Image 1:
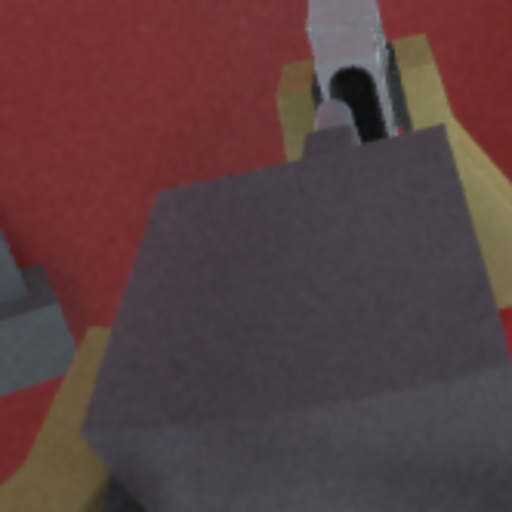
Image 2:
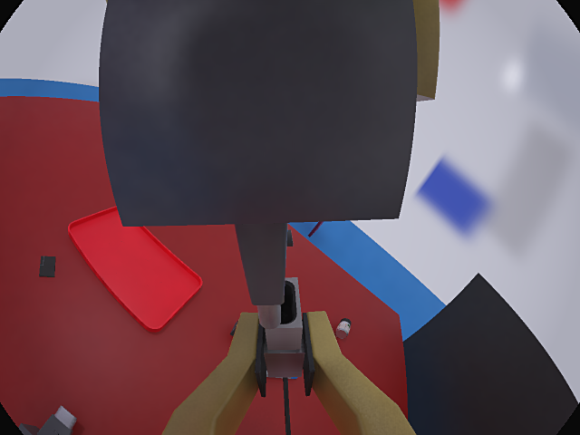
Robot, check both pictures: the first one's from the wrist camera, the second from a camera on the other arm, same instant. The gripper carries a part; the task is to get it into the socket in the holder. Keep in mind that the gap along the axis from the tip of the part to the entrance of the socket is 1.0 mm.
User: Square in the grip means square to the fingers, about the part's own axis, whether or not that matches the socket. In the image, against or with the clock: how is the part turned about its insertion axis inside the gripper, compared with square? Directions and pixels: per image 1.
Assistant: against the clock
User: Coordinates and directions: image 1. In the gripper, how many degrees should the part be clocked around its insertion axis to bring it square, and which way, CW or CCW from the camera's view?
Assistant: 14° CW
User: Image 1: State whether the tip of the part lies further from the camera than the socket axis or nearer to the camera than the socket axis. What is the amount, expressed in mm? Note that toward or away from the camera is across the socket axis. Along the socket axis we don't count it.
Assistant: further, 4.8 mm
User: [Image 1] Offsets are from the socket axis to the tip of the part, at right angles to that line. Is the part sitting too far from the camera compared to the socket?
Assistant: Yes
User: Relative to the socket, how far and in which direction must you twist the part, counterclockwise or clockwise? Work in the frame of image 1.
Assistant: Twist it 2° clockwise.
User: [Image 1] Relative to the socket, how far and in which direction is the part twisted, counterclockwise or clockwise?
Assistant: It's twisted 2° counterclockwise.
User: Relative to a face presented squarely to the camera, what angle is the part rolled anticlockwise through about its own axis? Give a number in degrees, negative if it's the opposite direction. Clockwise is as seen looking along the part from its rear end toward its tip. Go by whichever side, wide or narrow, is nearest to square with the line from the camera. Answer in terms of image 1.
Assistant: 14
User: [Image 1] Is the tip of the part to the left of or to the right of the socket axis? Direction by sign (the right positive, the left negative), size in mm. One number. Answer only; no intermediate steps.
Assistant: -3.6
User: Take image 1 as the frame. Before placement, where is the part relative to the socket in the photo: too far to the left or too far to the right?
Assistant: It's too far to the left.
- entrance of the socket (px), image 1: [359, 114]
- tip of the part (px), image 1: [342, 139]
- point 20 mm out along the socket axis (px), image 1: [363, 170]
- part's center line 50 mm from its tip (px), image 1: [349, 321]
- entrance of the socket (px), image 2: [283, 300]
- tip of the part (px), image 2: [270, 307]
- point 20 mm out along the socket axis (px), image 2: [282, 255]
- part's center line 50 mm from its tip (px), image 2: [261, 149]
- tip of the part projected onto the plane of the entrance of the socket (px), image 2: [270, 309]
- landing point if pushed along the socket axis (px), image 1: [341, 136]
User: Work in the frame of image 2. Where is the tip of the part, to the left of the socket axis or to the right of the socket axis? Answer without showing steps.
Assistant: left
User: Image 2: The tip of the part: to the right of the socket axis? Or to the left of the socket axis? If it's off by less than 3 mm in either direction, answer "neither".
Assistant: left
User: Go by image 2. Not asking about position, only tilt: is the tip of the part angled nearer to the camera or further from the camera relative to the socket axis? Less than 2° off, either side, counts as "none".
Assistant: none
